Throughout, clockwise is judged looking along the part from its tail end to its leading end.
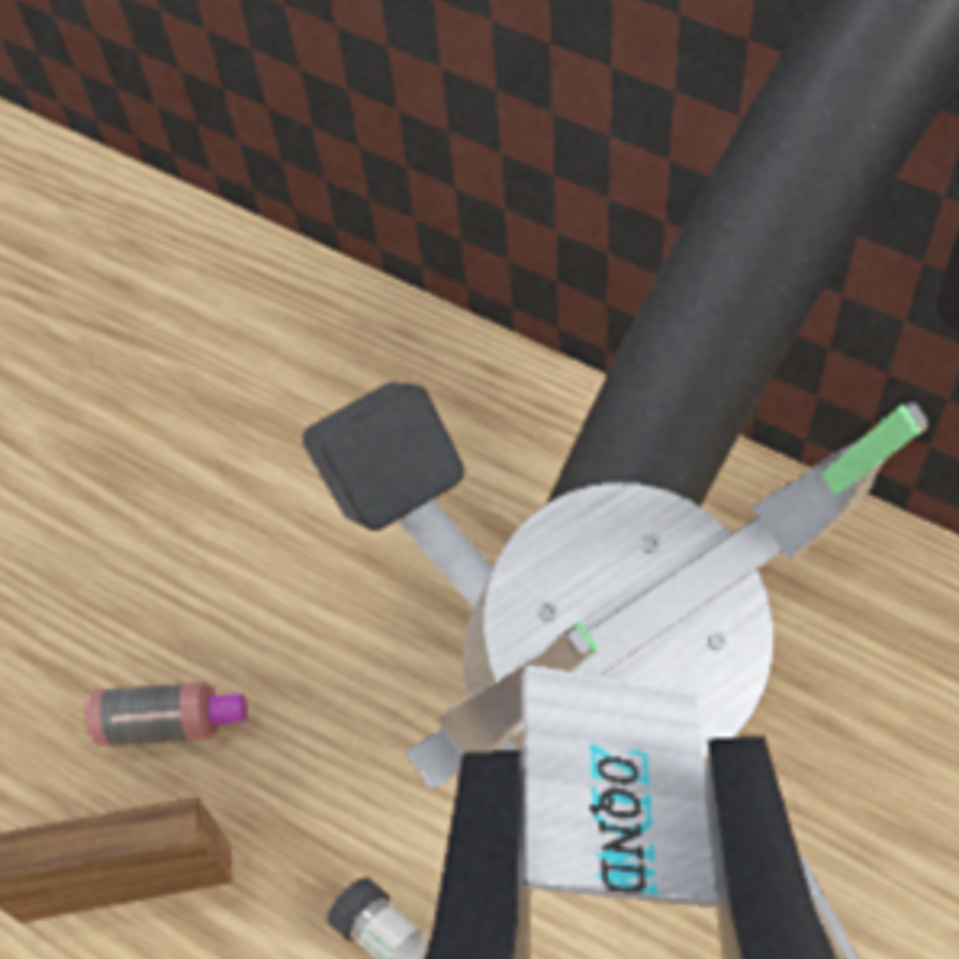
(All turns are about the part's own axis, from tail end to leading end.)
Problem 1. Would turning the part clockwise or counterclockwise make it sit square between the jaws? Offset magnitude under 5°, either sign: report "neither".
Counterclockwise
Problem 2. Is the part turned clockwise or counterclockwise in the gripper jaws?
Clockwise
